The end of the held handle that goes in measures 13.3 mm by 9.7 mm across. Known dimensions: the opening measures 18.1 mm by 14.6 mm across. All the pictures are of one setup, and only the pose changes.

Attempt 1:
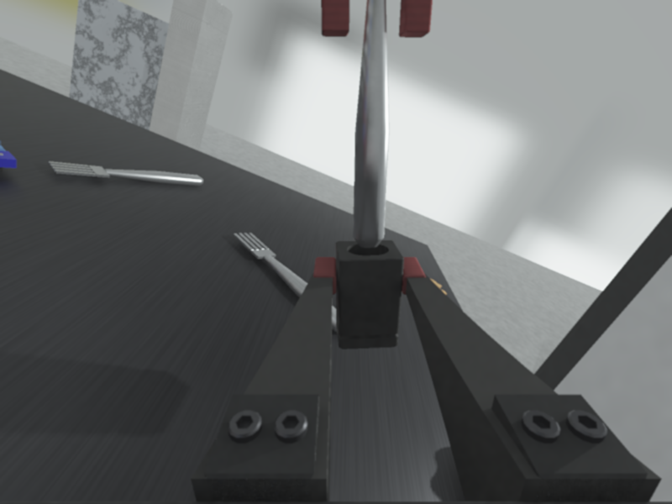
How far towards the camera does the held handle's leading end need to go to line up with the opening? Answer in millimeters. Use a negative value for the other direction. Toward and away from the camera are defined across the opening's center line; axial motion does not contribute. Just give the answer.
0

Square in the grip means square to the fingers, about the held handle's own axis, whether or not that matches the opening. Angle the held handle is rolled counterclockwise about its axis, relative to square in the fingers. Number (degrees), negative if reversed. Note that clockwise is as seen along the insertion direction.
0

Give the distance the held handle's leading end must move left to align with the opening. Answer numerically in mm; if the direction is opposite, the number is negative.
0

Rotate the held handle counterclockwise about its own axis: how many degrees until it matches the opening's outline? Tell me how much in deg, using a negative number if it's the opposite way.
0

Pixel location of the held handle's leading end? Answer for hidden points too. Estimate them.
[368, 245]

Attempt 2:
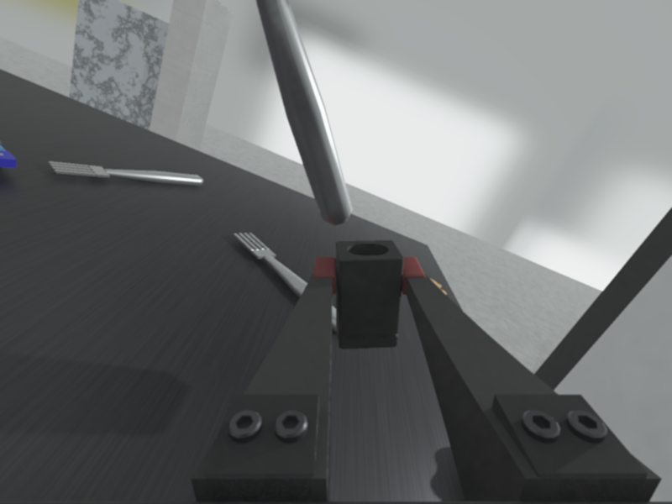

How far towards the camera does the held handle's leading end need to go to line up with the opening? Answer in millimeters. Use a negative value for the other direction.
-1

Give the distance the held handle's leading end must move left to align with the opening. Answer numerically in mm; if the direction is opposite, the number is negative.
-13

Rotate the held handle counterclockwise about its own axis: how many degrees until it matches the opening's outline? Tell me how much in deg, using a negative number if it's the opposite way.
0

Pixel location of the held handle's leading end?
[338, 220]

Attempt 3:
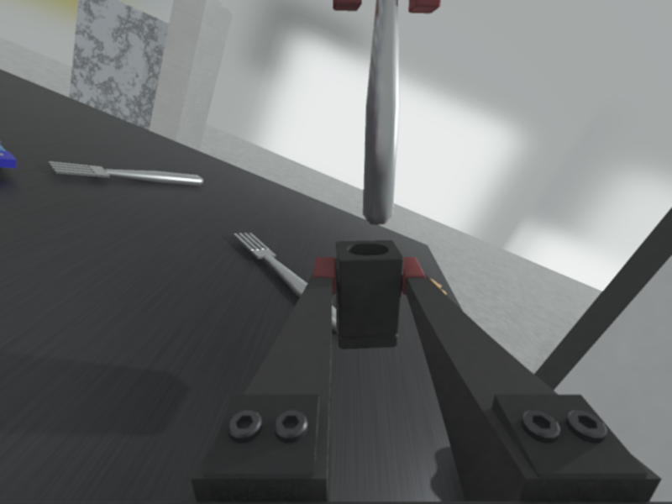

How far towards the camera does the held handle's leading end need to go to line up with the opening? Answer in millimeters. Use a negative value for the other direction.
5

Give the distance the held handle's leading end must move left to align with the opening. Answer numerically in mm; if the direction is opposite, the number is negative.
4

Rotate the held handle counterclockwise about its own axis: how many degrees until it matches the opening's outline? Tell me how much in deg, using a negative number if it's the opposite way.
-4

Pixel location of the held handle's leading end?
[377, 222]

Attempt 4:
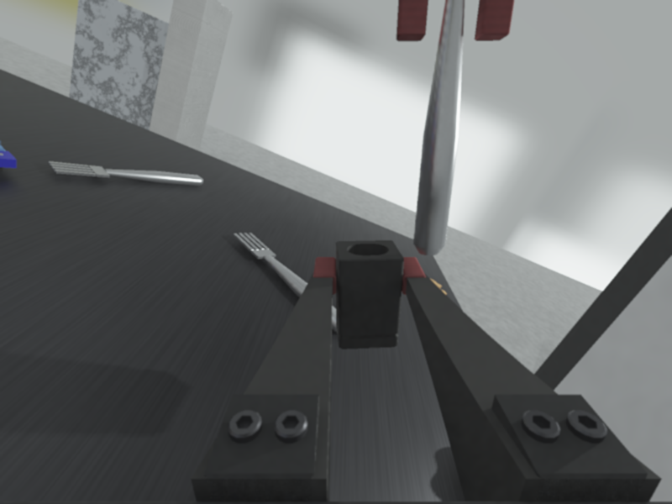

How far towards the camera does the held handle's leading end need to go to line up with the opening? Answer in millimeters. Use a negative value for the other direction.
0

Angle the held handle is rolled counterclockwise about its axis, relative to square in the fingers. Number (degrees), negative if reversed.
10

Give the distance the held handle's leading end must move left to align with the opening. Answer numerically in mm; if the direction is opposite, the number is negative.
25

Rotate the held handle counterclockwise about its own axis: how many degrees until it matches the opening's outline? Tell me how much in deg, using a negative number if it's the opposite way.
-2

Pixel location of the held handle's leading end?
[428, 252]

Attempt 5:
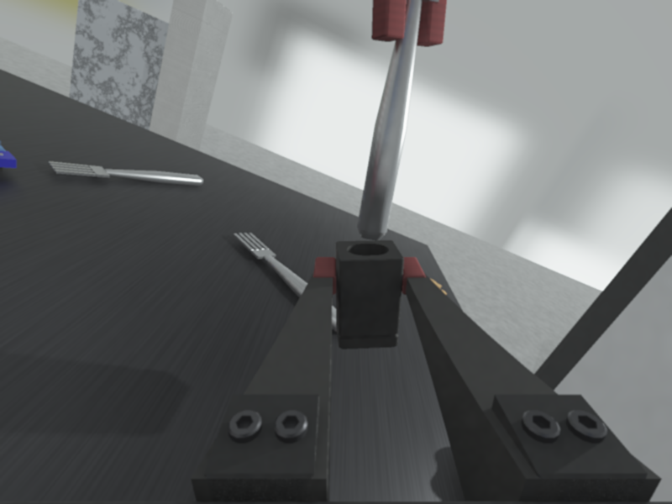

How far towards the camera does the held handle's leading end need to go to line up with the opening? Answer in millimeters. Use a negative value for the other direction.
4

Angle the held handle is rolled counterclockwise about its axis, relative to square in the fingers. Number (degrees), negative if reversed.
-30

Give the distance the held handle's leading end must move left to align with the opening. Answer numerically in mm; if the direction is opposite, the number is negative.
1

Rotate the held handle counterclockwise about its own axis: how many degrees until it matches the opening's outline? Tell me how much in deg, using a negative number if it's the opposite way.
3

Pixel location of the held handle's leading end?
[370, 238]

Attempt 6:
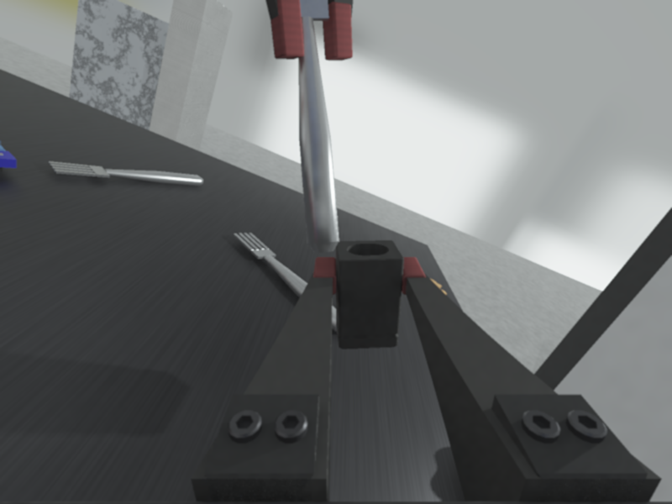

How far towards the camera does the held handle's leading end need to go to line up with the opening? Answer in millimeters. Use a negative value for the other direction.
-6

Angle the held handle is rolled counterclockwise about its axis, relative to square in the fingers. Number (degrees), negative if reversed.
-26

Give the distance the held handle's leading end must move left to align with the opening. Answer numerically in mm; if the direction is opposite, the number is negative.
-19

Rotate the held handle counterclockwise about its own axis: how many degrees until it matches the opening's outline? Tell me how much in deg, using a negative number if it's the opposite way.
-3

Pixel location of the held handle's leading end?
[323, 251]
